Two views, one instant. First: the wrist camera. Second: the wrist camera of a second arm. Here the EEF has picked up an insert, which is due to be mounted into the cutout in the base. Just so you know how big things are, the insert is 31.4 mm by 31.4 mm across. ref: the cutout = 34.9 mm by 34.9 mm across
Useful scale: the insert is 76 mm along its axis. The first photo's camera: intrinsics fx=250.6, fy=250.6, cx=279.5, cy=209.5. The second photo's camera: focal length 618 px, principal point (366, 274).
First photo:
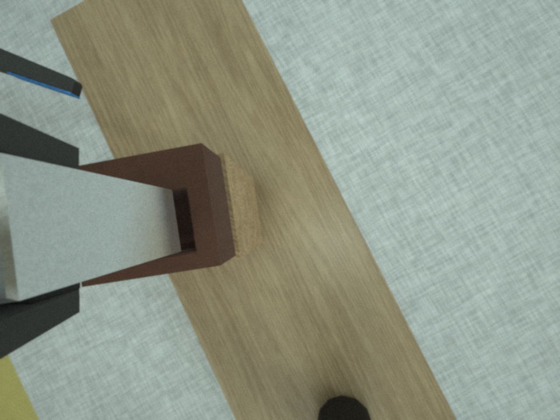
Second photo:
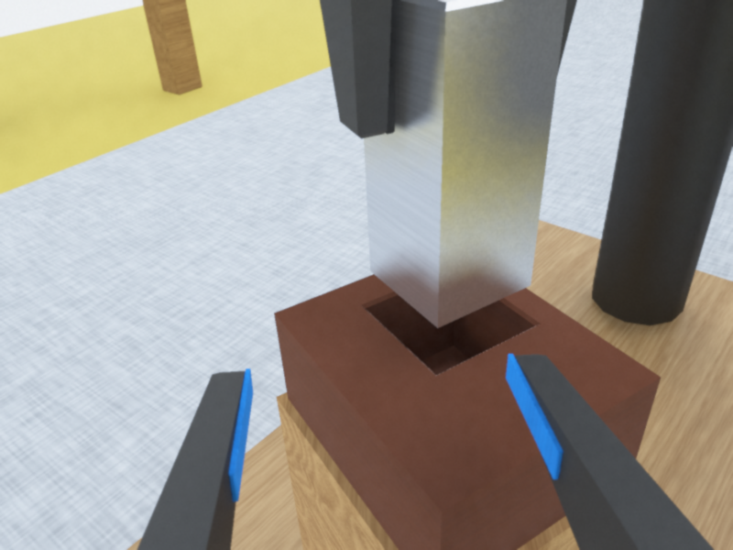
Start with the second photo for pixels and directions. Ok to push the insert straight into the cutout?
Yes. It's lined up and straight, so push it straight in.
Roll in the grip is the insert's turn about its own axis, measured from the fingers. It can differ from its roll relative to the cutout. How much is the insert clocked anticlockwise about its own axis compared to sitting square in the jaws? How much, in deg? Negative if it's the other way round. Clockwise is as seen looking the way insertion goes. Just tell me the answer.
7.9
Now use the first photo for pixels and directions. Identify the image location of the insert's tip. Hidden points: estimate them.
(148, 225)
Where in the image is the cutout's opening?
(160, 225)
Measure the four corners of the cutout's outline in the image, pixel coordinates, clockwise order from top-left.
(126, 199), (186, 189), (195, 251), (135, 260)
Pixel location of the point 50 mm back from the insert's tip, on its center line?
(54, 231)
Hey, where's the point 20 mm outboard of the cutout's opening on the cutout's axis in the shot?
(138, 226)
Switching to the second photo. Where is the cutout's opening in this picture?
(447, 314)
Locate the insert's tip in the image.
(448, 281)
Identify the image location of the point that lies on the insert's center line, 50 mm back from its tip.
(454, 105)
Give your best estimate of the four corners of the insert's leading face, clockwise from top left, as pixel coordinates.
(376, 275), (456, 243), (523, 288), (438, 327)
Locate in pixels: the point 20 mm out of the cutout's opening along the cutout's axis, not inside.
(450, 255)
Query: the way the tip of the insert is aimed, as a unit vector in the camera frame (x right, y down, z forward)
[0.05, 0.83, 0.56]
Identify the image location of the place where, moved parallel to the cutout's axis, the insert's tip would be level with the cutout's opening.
(446, 314)
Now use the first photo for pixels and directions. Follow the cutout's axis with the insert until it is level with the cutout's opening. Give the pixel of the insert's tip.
(160, 224)
